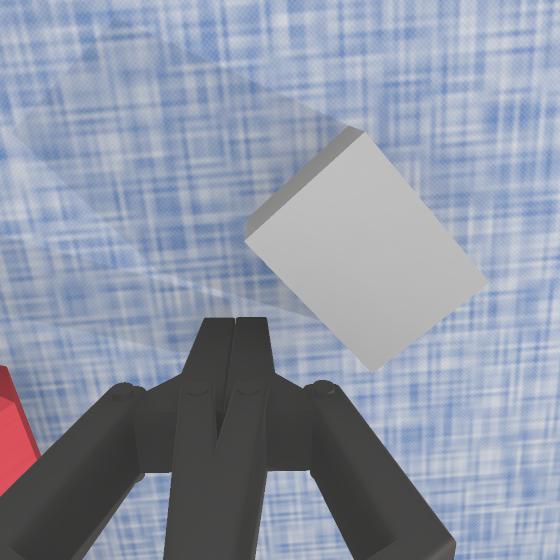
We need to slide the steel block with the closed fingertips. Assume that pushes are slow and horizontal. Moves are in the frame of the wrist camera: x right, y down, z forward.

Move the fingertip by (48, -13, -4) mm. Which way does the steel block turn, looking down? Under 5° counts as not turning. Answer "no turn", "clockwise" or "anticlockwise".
anticlockwise

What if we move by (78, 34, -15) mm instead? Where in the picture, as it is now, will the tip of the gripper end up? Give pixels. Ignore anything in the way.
(551, 488)

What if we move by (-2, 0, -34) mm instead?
(213, 361)
